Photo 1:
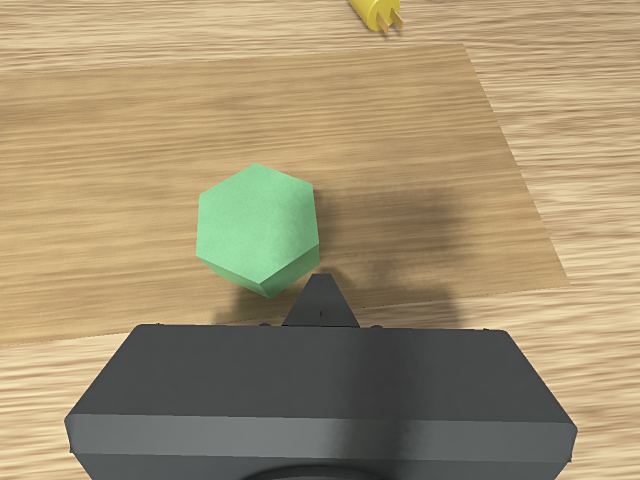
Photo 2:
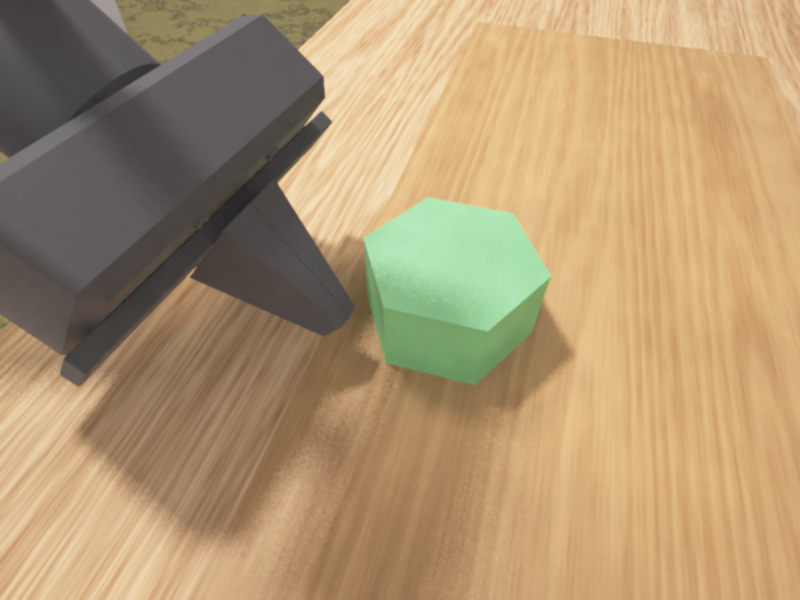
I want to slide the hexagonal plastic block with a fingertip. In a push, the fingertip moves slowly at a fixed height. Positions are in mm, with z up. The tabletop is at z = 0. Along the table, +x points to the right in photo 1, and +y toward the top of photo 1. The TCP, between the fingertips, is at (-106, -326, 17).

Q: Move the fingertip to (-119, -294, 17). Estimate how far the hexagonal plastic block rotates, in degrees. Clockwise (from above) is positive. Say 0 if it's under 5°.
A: -26

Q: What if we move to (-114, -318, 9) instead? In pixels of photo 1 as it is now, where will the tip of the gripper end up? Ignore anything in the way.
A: (306, 273)
